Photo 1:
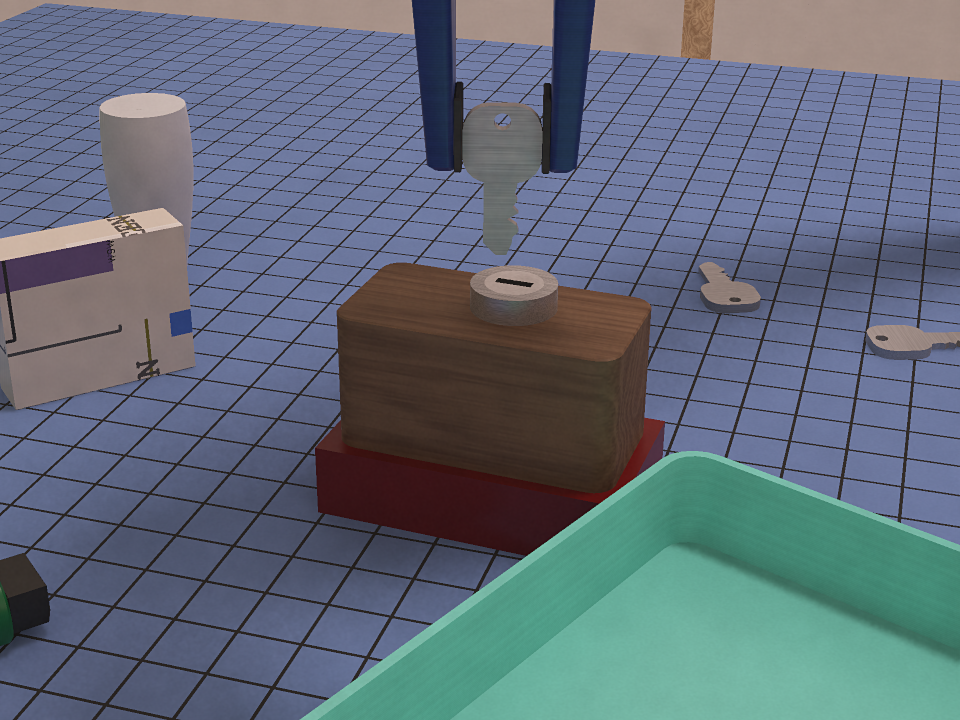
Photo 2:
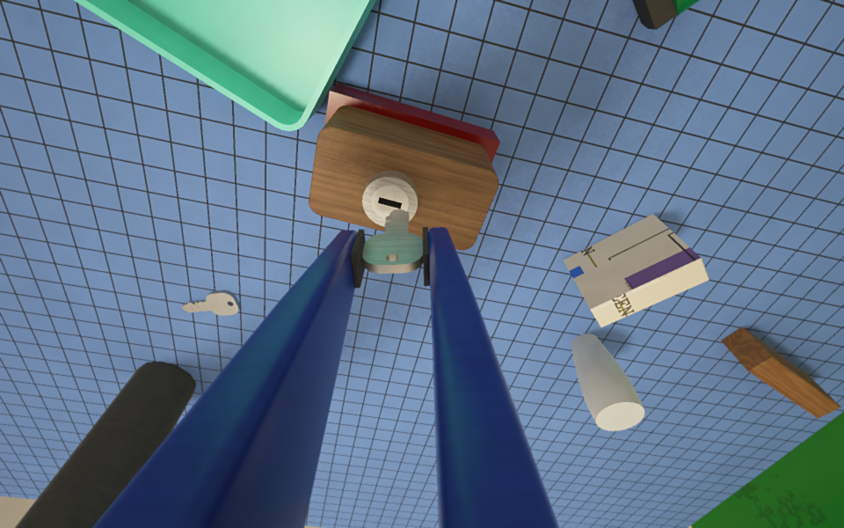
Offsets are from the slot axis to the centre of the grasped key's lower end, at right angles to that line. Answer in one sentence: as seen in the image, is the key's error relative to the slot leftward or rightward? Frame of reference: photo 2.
Its error is rightward.
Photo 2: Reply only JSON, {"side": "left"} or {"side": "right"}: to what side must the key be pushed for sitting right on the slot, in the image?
{"side": "left"}
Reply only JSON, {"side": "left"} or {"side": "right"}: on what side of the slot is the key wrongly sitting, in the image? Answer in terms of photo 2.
{"side": "right"}
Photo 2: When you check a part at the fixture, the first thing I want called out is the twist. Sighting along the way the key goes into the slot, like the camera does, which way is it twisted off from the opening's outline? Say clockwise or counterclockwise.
counterclockwise
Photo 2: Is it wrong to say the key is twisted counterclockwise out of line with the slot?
No
